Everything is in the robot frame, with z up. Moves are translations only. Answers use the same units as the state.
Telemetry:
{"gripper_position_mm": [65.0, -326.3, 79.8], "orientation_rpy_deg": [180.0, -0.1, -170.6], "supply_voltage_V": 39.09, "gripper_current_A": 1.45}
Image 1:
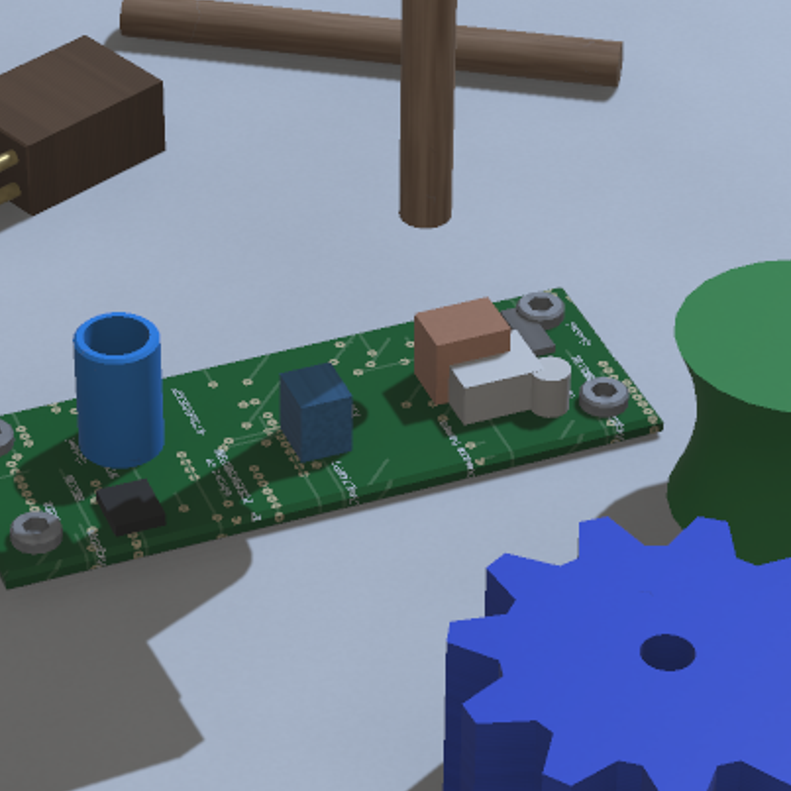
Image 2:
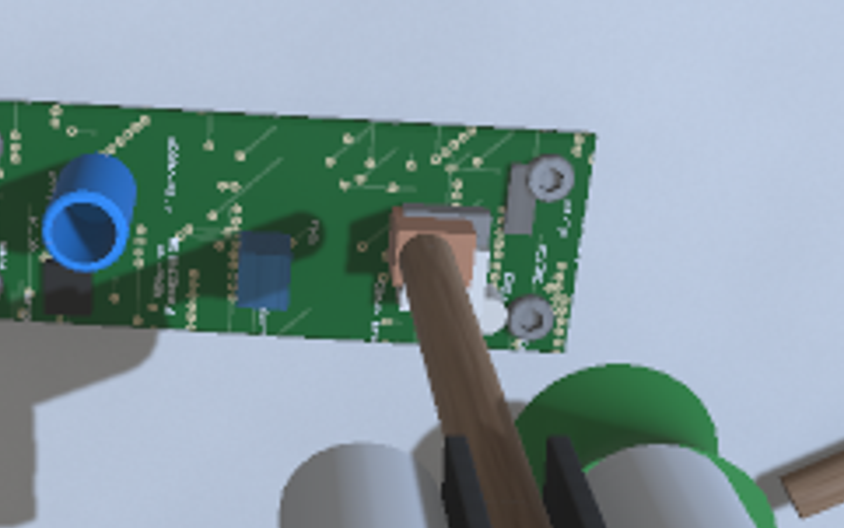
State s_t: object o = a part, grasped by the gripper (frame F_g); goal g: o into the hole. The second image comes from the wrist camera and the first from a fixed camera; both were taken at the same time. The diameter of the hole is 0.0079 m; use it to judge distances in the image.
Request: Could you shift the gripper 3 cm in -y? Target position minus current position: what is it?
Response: [0.0, -30.0, 0.0]
